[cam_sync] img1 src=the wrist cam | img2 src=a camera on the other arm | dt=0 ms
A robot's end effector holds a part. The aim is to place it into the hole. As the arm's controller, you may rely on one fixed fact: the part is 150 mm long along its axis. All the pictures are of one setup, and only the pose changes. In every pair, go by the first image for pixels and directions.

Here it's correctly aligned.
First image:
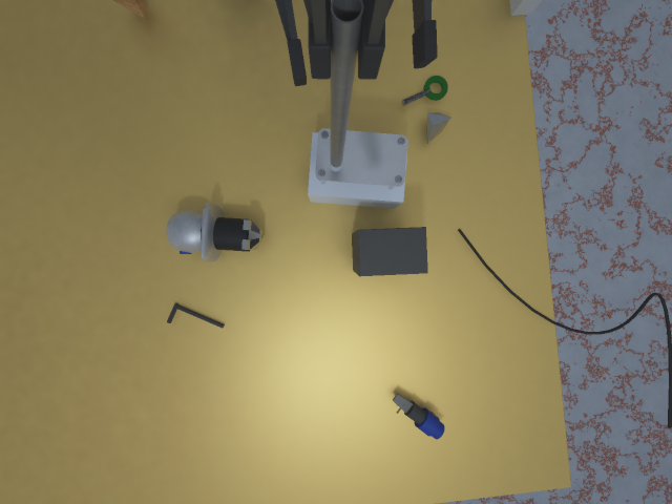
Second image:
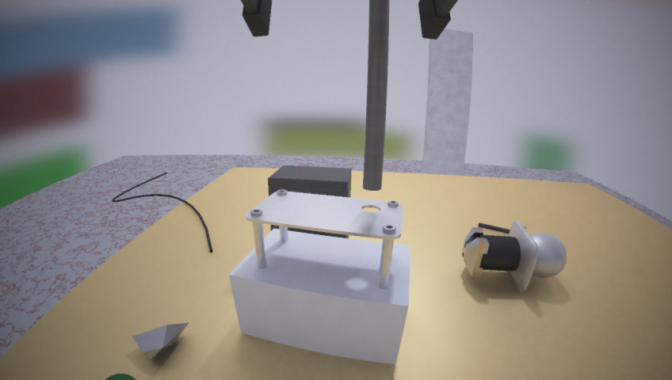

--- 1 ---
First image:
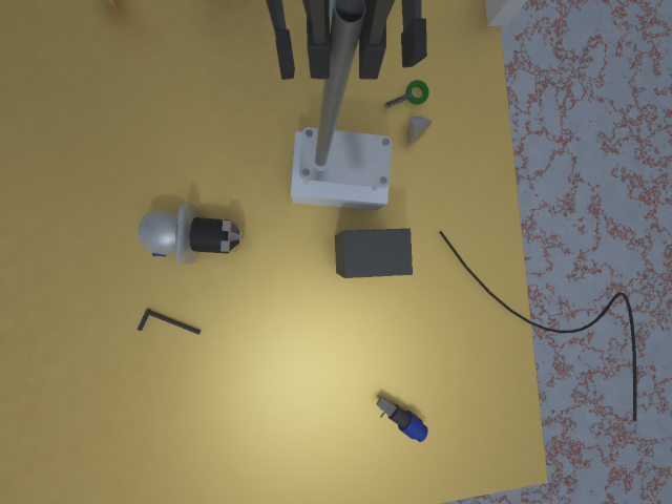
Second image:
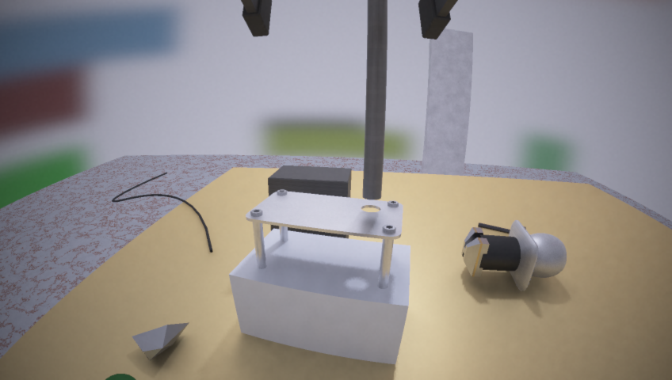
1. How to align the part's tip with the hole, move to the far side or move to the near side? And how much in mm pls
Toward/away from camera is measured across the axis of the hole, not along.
1.6 mm to the near side

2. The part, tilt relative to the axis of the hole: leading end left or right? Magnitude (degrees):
1 degree left

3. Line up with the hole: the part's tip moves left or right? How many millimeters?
0.4 mm right

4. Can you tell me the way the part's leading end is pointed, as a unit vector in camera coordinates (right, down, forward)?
[-0.11, -0.01, 0.99]

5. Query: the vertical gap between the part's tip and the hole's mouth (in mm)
7.0

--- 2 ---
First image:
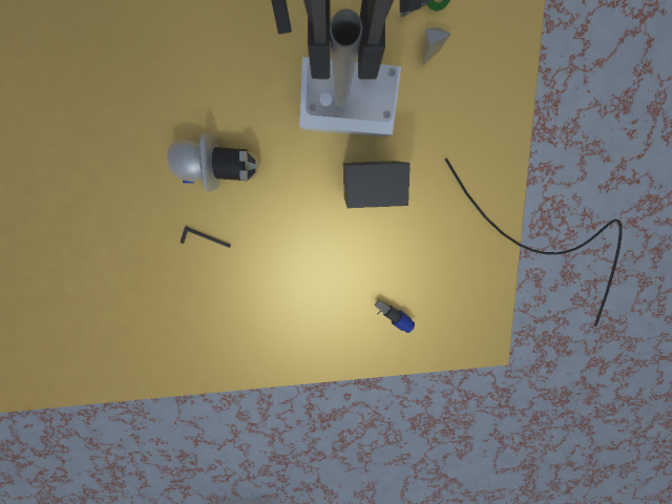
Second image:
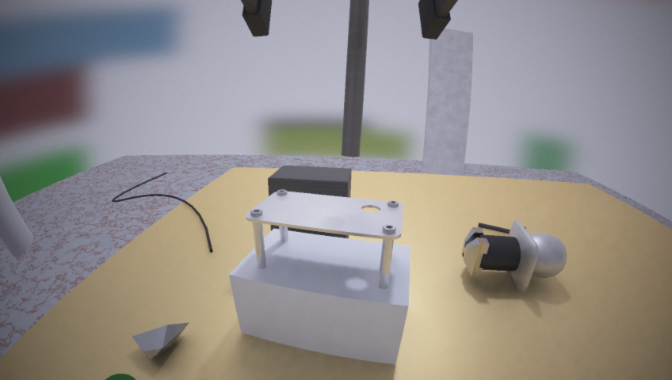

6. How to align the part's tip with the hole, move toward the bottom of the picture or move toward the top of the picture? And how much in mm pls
4.8 mm up

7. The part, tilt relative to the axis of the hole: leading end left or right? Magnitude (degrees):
2 degrees right

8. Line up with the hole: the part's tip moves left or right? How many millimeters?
12.0 mm left

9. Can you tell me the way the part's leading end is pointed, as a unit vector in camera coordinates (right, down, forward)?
[0.01, -0.34, 0.94]

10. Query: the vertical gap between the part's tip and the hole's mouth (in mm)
26.3
